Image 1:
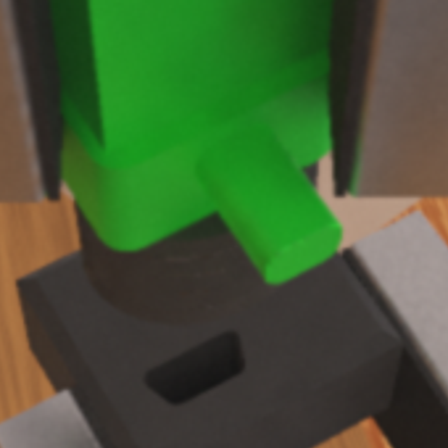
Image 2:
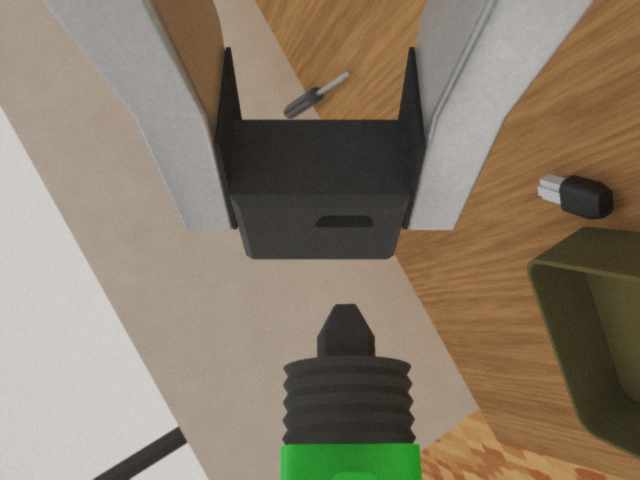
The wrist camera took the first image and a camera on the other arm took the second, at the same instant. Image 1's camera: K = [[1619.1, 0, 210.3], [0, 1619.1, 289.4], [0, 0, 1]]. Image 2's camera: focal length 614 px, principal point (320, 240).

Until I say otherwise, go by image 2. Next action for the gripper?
It's lined up and straight, so slide it straight in.
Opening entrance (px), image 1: (198, 369)
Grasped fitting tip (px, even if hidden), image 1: (199, 291)
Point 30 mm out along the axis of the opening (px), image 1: (196, 195)
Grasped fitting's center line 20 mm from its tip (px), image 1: (196, 161)
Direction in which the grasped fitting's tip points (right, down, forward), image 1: [0.01, 0.49, 0.87]
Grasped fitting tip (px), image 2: (345, 305)
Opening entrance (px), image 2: (345, 221)
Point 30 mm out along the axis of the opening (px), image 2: (348, 404)
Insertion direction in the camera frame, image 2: [0.00, -0.91, 0.42]
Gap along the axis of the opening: 14.7 mm
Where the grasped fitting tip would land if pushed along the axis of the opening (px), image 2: (343, 221)
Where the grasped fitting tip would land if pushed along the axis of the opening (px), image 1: (200, 368)
